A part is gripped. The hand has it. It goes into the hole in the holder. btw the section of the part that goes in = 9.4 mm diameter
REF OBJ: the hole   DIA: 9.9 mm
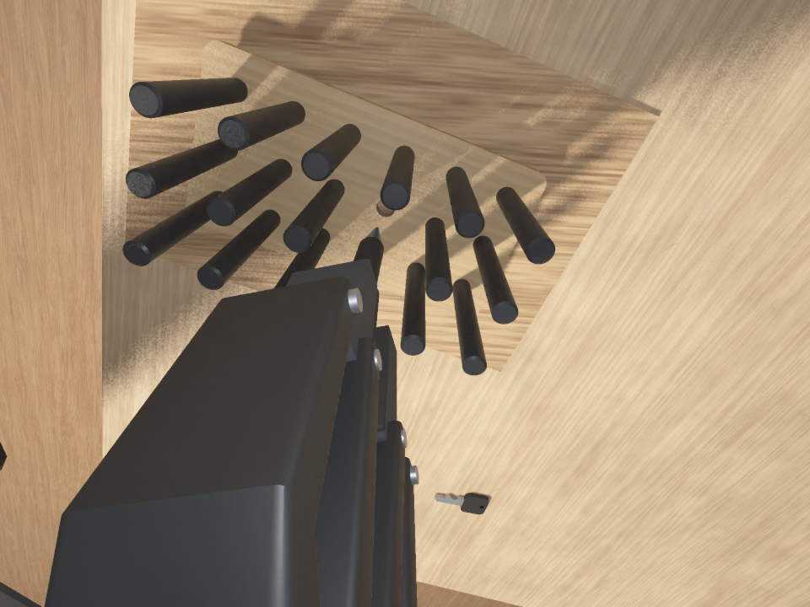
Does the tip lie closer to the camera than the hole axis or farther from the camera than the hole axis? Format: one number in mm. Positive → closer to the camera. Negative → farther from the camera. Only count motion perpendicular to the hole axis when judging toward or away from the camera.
-1.0
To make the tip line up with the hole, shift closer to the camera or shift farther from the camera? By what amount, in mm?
Closer, 1.0 mm
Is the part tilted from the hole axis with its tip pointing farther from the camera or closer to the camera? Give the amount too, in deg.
0°
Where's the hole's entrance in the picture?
x=385, y=207
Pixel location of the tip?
x=376, y=228
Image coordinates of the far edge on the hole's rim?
x=383, y=216
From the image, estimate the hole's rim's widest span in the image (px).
19 px
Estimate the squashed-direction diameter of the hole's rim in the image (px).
18 px
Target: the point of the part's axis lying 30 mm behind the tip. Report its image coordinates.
x=369, y=253
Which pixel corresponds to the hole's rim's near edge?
x=388, y=198
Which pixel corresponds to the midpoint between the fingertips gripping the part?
x=347, y=315
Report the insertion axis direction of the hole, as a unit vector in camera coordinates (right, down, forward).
[0.04, -0.49, 0.87]
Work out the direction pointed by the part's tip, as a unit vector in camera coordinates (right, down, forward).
[0.03, -0.48, 0.87]
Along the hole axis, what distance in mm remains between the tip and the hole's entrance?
31.8 mm
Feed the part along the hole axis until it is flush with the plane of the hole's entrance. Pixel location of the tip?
x=382, y=208
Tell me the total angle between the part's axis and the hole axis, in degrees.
0°
